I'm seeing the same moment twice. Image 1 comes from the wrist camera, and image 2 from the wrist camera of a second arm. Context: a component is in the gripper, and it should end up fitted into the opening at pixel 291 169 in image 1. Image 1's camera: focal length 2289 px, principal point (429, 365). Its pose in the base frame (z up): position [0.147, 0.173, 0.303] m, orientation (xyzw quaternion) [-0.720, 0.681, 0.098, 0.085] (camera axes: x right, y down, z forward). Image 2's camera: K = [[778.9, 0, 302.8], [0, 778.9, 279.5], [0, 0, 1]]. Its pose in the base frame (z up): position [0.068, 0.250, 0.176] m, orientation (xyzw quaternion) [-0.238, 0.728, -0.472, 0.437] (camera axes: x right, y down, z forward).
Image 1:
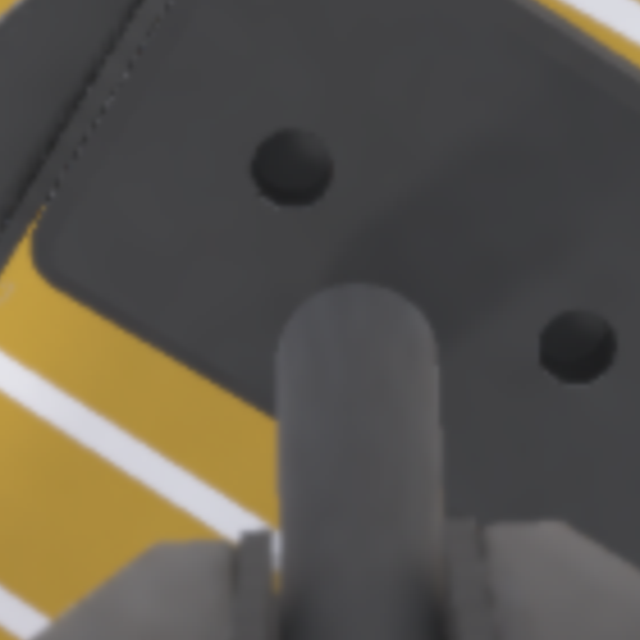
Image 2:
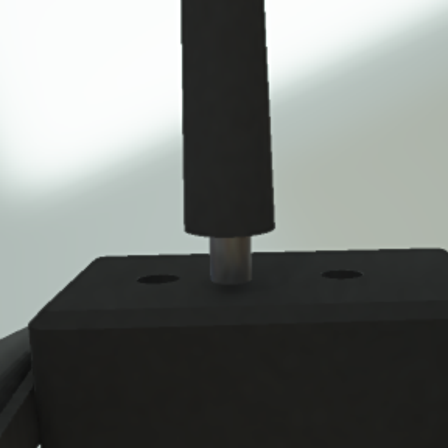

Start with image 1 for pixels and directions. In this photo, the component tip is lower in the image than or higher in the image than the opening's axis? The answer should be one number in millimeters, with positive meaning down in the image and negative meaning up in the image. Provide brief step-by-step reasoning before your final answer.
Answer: Leading end at (356, 332), opening at (291, 169)
Gap along the axis ≈ 1.1 mm
Pushed straight in, it lands at (356, 328)
Its miss has a component of 158.8 px down in the image
Scale that way ≈ 15.54 px/mm
Offset = 158.8 / 15.54 = 10.2 mm
=> 10.2
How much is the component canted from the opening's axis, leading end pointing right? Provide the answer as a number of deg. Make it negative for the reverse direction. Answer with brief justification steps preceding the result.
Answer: Leading end at (356, 332)
30 mm back along its center line: (360, 510)
If it were straight, that would be at (366, 491)
The difference has a component of 6.4 px left
At about 19.86 px/mm, that's 6.4 / 19.86 = 0.3 mm
Its back end leans asin(0.3 / 30) = 1° that way, so its leading end points right
=> 1
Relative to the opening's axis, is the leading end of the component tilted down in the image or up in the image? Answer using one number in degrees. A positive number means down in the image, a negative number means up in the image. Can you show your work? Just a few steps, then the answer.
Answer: Leading end at (356, 332)
30 mm back along its center line: (360, 510)
If it were straight, that would be at (366, 491)
The difference has a component of 18.9 px down in the image
At about 18.74 px/mm, that's 18.9 / 18.74 = 1.0 mm
Its back end leans asin(1.0 / 30) = 2° that way, so its leading end points up in the image
=> -2
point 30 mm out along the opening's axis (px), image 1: (285, 289)
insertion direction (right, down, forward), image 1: [-0.05, -0.28, 0.96]
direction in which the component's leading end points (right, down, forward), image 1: [-0.04, -0.31, 0.95]
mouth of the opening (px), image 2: (158, 278)
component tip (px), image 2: (231, 279)
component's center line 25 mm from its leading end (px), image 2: (223, 39)
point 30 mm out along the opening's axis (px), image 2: (142, 8)
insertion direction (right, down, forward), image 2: [0.02, 0.97, 0.23]
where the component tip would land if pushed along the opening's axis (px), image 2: (231, 289)
